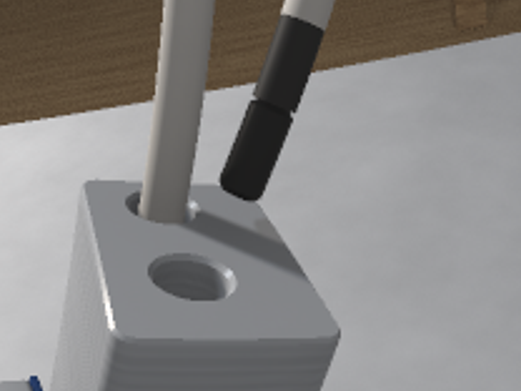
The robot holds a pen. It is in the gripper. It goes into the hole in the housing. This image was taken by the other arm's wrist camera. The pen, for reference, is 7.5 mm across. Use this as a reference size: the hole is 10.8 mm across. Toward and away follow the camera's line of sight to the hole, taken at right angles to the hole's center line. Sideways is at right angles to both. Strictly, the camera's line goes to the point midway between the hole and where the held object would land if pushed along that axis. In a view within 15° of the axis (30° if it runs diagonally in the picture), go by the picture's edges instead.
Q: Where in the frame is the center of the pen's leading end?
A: [237, 194]
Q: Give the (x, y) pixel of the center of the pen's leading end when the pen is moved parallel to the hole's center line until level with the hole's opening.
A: [232, 216]
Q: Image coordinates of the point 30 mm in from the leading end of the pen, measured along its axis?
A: [307, 9]
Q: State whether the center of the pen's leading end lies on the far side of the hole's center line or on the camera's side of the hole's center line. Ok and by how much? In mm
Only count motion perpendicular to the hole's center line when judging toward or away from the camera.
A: Far side, 21 mm
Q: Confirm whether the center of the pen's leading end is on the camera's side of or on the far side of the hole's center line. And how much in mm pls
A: Far side, 21 mm
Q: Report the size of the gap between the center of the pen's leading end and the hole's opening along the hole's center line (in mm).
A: 4 mm
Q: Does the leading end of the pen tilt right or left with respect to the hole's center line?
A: Left
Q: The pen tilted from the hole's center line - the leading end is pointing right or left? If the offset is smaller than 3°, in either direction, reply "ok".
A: Left
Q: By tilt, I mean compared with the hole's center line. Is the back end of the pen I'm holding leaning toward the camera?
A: No.
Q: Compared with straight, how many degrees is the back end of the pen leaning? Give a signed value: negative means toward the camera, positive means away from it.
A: +14°
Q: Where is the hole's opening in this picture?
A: [192, 276]
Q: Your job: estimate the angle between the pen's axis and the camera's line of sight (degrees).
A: 82°
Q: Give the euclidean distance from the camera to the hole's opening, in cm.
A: 10.0 cm
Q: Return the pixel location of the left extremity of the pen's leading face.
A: [221, 187]
